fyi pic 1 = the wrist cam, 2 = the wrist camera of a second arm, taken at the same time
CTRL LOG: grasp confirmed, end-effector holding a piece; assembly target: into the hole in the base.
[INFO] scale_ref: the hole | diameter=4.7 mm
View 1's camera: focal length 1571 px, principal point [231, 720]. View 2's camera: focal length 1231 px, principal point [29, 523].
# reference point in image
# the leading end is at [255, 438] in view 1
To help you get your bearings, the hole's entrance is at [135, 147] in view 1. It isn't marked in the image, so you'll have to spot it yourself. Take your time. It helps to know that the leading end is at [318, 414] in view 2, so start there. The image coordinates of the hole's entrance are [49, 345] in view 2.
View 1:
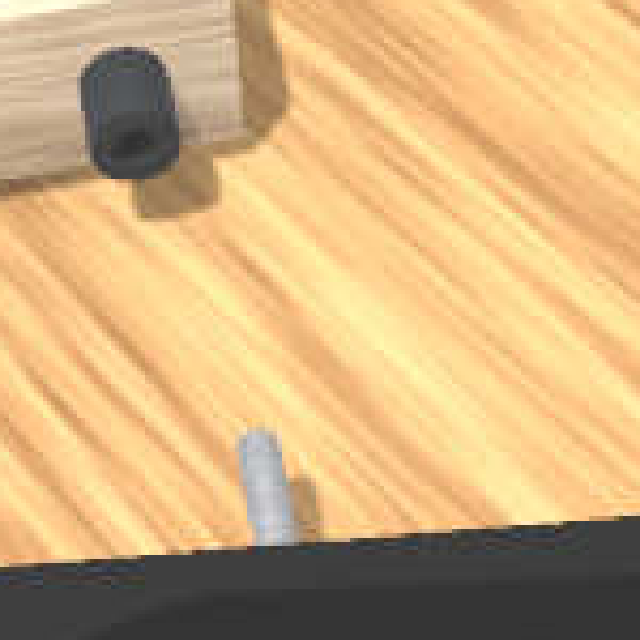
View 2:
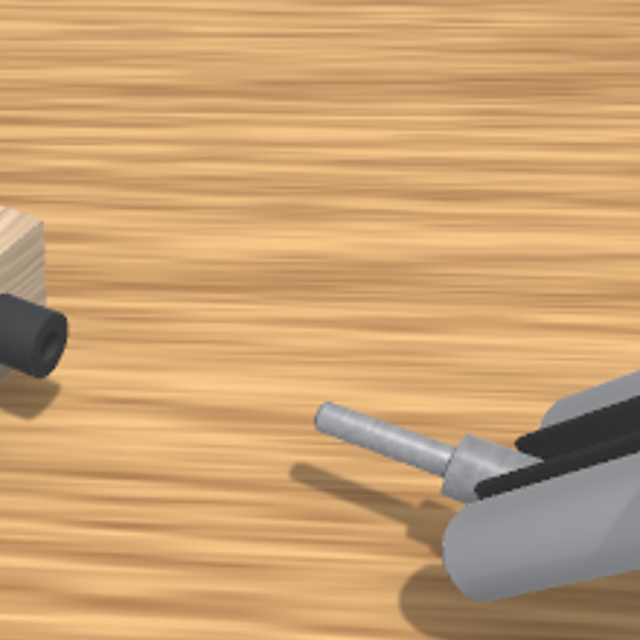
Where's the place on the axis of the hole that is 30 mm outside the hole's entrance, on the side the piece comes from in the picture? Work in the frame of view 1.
[180, 384]
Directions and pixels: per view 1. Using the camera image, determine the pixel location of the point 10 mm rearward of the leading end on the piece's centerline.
[274, 529]
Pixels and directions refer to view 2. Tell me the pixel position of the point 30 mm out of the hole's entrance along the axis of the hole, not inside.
[244, 419]
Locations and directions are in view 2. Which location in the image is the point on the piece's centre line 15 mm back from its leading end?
[431, 455]
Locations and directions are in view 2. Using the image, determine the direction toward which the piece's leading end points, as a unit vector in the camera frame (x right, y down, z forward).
[-0.82, -0.38, 0.43]
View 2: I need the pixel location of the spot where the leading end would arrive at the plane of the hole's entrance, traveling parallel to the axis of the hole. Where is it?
[73, 324]
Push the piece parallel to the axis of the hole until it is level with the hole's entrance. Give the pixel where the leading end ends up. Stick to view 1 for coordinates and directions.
[193, 137]
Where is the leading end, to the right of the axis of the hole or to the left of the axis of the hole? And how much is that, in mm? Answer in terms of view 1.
Right, 6 mm
